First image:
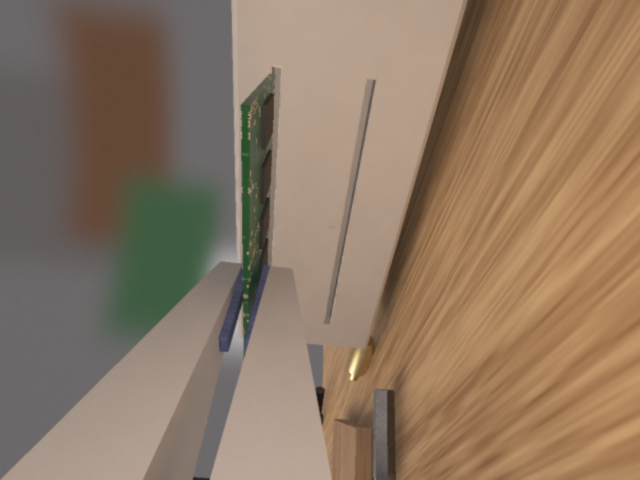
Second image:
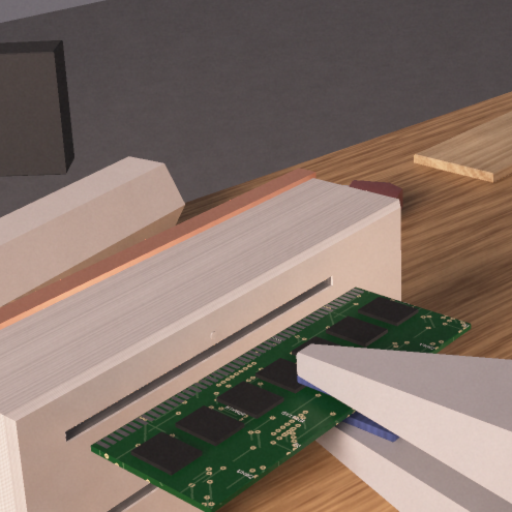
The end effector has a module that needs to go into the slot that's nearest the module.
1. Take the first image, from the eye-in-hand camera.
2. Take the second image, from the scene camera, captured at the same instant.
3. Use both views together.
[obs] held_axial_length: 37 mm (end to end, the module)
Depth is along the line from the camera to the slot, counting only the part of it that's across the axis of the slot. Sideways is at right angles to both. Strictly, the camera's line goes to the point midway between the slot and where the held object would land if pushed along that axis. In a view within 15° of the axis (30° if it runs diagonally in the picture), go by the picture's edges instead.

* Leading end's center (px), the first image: [266, 233]
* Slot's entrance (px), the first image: [270, 221]
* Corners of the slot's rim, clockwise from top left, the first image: [271, 73], [280, 74], [268, 316], [263, 316]
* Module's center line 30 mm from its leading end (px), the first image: [250, 293]
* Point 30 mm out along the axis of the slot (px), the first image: [255, 274]
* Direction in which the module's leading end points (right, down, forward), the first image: [0.01, -0.55, 0.83]
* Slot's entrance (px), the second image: [213, 350]
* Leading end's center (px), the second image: [237, 359]
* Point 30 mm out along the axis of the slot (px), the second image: [307, 387]
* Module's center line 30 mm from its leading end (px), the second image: [333, 398]
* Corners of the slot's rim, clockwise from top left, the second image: [71, 429], [328, 279], [328, 287], [73, 438]
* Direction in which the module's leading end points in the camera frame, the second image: [-0.71, -0.18, 0.68]
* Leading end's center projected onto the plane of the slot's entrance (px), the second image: [213, 350]
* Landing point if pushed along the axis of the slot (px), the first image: [270, 221]
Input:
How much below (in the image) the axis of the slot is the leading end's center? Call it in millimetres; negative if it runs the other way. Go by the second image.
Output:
0
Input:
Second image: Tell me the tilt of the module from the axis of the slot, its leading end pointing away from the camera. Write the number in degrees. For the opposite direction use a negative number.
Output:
0
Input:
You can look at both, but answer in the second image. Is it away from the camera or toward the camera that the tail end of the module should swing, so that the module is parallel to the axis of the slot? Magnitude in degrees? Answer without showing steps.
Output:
0°
